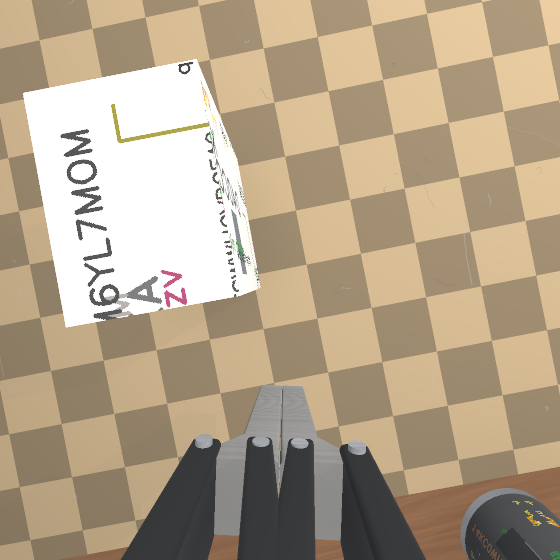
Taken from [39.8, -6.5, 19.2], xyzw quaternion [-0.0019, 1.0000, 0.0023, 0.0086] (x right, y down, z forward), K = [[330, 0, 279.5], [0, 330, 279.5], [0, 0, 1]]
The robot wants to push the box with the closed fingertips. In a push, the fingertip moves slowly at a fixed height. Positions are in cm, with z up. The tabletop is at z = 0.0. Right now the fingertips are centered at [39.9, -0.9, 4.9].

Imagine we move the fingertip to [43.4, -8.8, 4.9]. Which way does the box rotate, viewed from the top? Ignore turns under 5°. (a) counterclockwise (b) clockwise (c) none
a

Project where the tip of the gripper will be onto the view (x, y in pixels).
[201, 224]

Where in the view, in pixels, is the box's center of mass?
[176, 219]

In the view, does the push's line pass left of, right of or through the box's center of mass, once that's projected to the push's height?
Right of it
